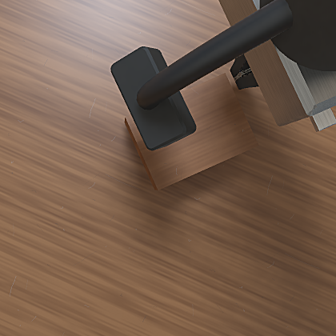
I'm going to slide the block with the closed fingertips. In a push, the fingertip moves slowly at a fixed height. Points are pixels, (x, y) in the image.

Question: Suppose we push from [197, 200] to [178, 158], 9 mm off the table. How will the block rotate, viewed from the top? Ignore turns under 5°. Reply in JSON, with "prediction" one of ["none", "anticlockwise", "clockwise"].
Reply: {"prediction": "clockwise"}

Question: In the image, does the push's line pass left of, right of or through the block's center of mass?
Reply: Left of it

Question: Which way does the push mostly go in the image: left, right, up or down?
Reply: up
